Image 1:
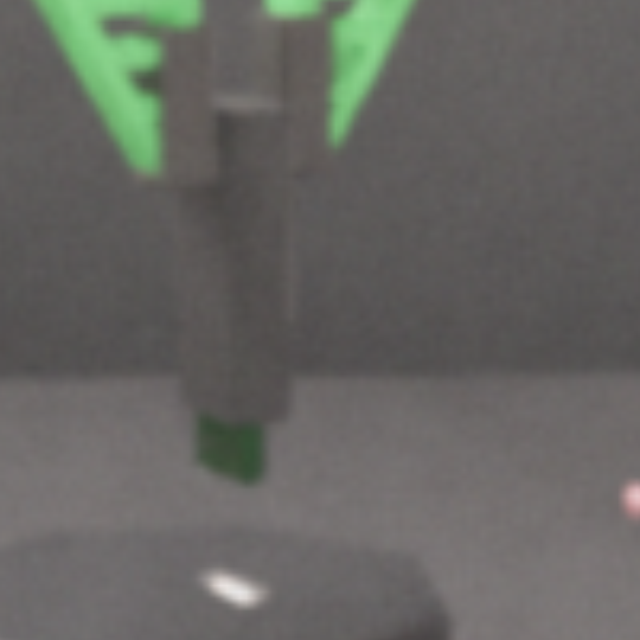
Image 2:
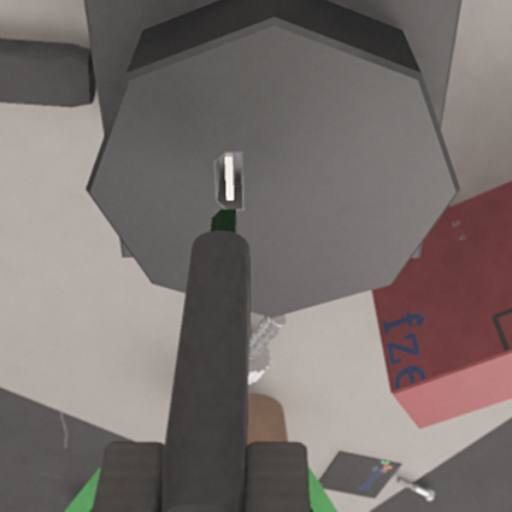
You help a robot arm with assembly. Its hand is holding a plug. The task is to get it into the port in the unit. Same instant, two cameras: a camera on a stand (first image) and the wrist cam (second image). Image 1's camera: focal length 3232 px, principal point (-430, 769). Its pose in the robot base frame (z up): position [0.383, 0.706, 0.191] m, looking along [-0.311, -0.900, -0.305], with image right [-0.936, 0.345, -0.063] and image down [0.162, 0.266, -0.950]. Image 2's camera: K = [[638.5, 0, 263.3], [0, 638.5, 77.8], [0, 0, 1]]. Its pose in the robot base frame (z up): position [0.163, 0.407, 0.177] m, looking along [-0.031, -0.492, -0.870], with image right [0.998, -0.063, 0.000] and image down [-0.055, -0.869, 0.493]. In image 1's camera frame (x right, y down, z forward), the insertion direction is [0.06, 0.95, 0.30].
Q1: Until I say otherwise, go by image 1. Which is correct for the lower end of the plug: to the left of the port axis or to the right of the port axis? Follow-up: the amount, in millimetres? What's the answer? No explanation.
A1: left, 0.1 mm

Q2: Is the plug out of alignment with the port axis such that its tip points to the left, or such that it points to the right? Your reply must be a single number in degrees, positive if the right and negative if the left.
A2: 0

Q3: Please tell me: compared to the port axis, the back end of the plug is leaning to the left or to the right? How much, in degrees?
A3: 0 deg

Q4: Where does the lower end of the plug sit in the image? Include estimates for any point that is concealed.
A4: (234, 474)

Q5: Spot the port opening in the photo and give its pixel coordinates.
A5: (235, 585)

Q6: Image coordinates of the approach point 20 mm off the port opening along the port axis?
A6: (235, 445)

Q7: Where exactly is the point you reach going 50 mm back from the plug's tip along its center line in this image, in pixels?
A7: (234, 110)

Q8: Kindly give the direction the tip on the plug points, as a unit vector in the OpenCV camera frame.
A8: [0.06, 0.95, 0.30]

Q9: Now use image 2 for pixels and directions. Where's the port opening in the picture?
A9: (229, 181)

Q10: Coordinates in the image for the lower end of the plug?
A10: (224, 236)

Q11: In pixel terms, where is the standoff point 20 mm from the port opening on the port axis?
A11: (223, 251)

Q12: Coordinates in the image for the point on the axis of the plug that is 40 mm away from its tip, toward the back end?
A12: (208, 452)

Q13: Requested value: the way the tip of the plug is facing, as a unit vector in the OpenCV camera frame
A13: [0.00, -0.49, 0.87]

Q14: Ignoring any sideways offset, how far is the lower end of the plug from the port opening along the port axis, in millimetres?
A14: 15.9 mm

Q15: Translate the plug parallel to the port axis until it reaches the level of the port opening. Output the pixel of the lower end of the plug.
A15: (229, 182)

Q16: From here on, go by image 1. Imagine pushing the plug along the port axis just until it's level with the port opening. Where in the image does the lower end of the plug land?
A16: (234, 585)
